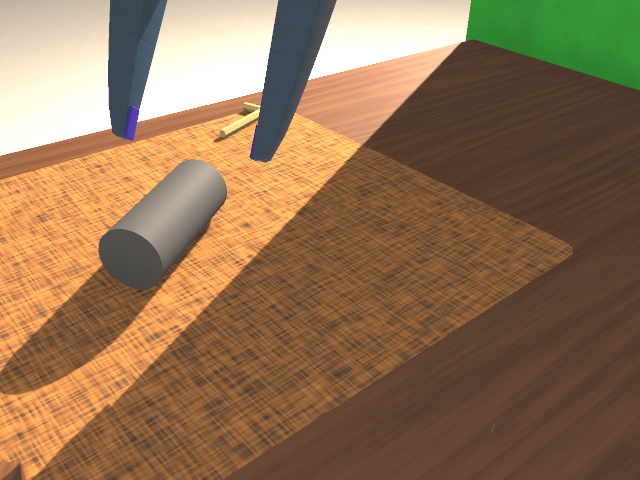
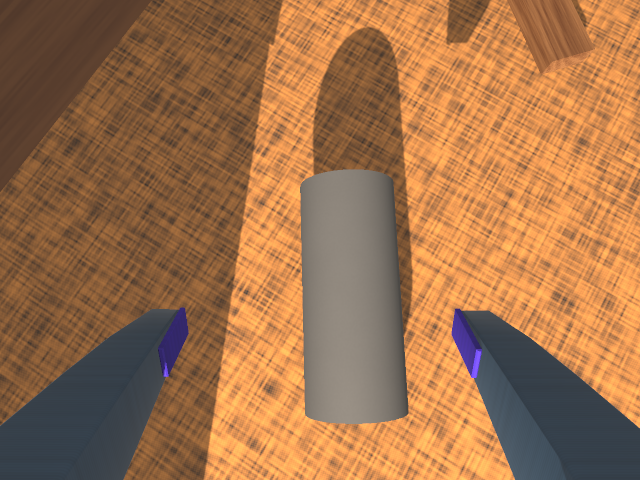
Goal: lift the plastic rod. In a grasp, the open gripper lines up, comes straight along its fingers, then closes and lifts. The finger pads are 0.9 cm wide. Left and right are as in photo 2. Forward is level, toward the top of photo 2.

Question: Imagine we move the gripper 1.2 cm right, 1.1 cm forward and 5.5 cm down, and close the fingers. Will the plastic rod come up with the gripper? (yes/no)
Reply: yes

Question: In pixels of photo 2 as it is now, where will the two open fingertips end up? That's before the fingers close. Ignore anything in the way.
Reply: (257, 294) and (440, 295)
